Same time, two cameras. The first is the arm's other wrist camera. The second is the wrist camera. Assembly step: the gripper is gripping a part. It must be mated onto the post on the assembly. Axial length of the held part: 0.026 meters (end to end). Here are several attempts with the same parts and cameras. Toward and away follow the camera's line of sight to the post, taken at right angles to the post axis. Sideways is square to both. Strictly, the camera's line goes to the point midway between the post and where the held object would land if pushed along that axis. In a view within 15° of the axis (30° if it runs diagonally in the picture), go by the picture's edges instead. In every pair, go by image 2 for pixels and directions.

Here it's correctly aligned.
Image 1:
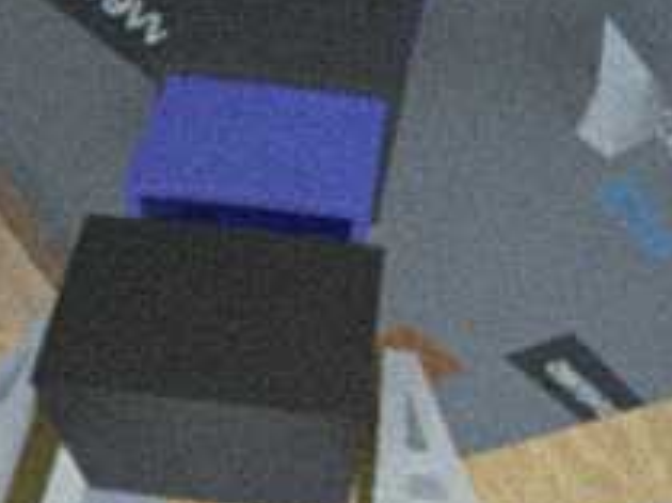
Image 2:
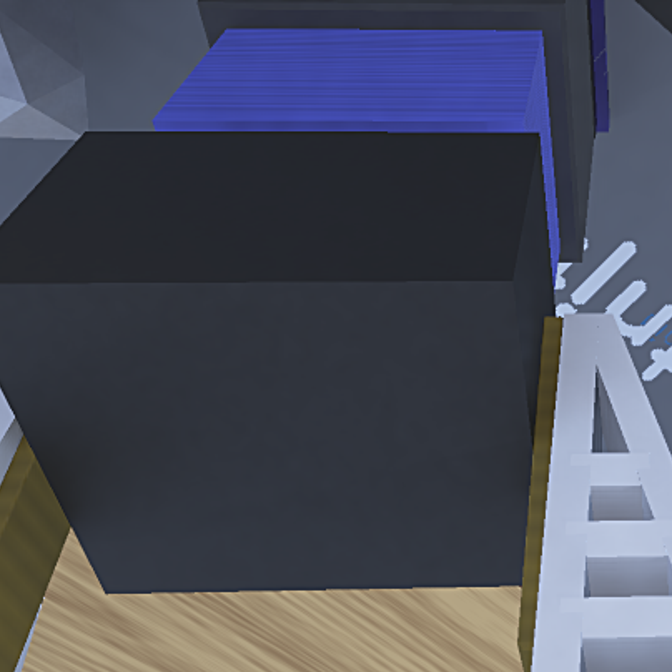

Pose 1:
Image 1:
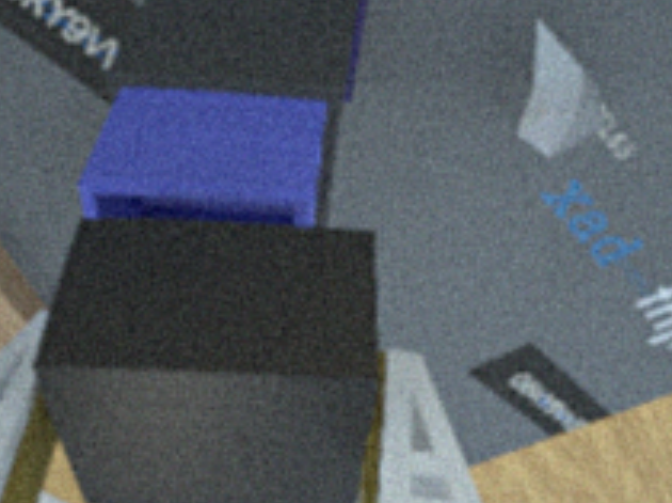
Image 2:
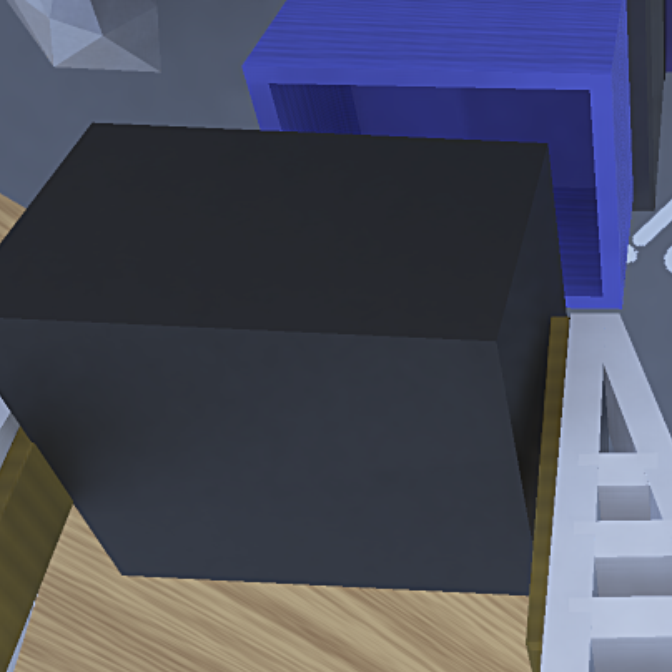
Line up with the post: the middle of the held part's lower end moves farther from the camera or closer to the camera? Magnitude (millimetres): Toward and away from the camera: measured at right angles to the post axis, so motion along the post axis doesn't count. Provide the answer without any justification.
5.0 mm closer
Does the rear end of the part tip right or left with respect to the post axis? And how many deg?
1° left
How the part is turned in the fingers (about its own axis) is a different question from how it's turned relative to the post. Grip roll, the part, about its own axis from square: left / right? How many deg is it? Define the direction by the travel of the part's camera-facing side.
0°
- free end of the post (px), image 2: (448, 198)

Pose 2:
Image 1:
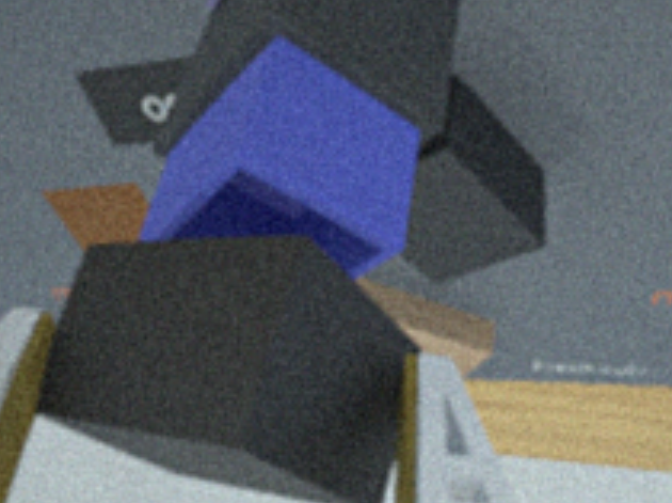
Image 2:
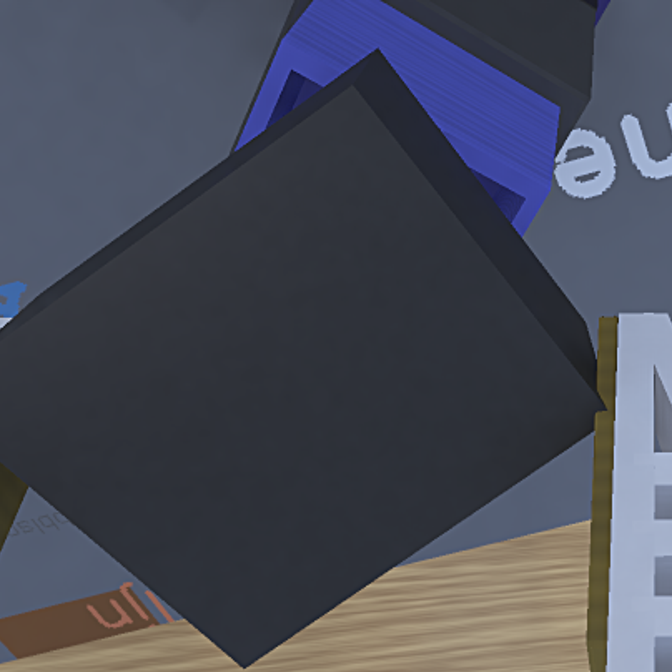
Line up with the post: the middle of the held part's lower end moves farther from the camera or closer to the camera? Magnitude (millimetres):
2.1 mm closer
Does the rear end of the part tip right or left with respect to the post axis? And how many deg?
1° right
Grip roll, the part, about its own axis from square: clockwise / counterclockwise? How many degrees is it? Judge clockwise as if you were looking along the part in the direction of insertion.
33° counterclockwise
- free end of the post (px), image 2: (351, 257)

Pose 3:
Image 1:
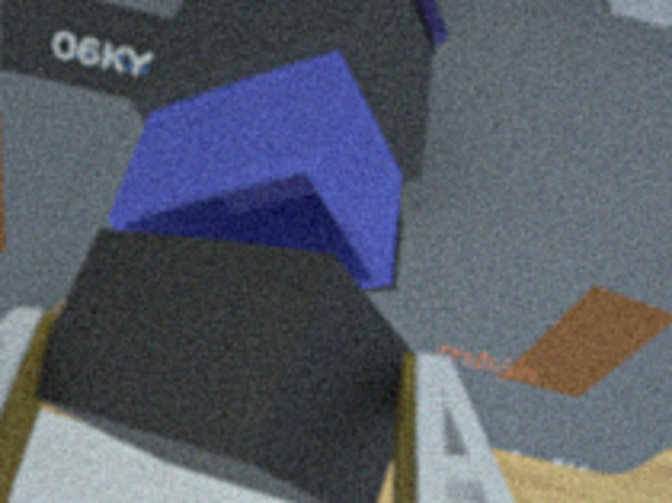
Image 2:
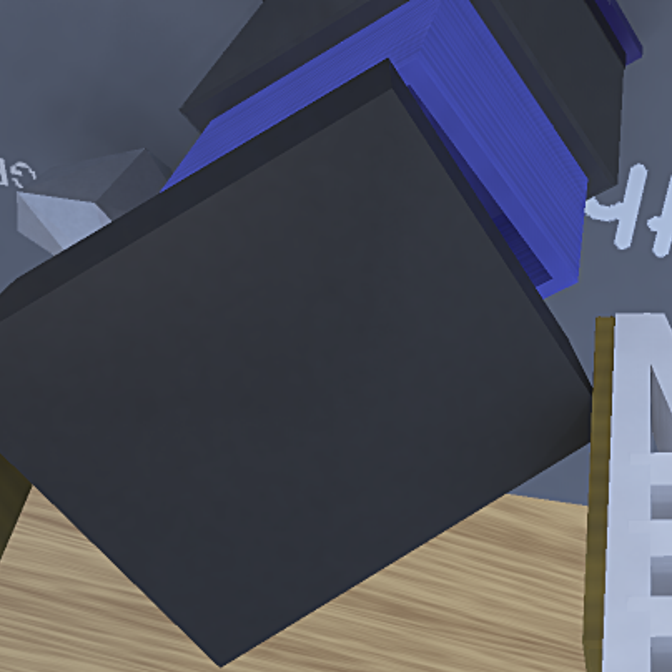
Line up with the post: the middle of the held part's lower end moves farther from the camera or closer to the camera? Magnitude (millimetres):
3.0 mm closer
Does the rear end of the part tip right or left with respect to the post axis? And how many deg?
4° right
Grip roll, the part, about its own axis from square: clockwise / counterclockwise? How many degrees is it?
28° counterclockwise
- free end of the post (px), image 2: (365, 252)

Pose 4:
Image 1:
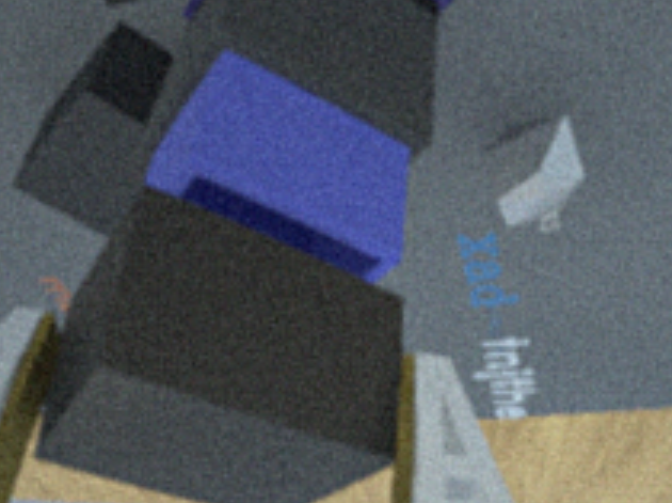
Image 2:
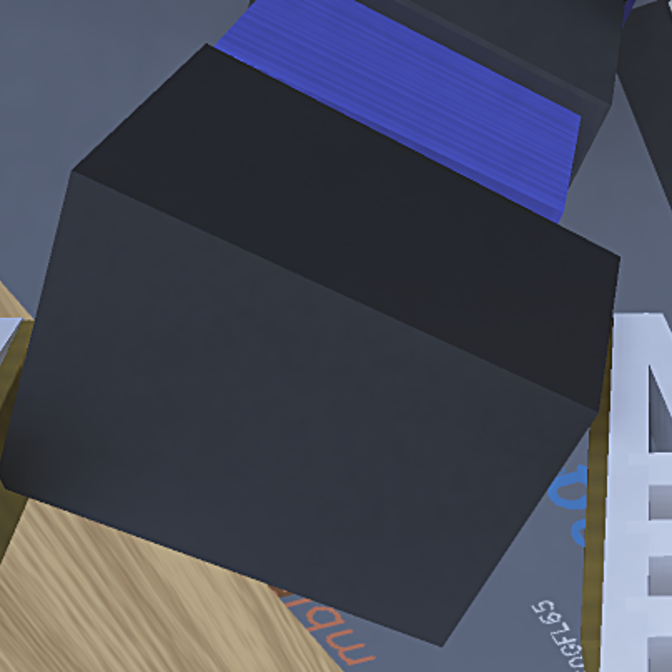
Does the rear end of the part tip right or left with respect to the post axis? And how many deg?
2° left
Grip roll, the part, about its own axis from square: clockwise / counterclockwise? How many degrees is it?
30° clockwise
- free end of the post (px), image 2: (353, 245)

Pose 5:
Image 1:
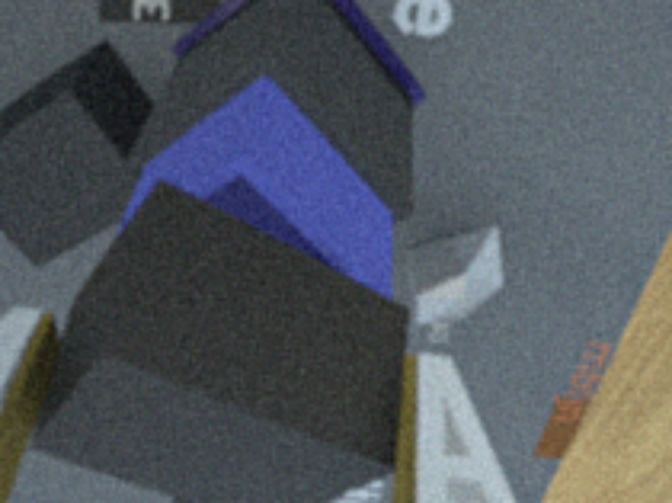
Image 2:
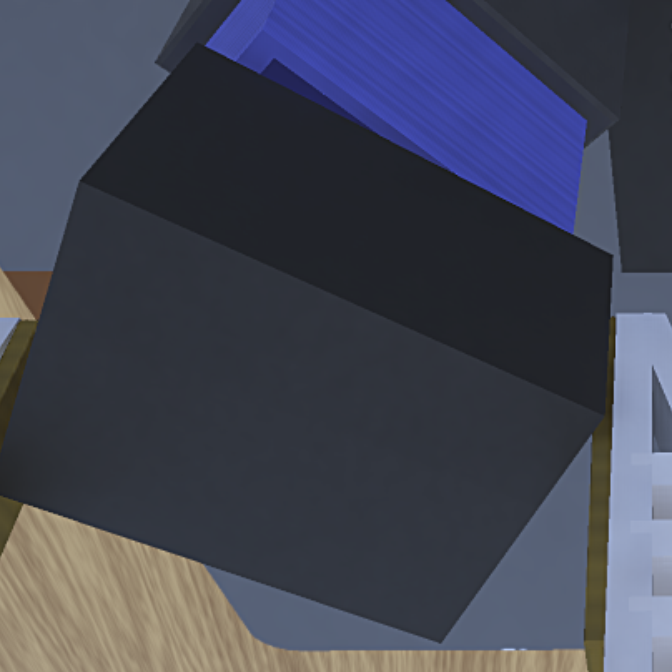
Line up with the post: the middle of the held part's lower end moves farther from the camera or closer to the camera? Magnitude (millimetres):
0.8 mm closer
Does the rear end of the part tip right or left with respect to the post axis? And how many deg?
3° left
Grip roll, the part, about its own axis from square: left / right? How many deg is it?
31° right
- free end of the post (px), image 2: (348, 232)
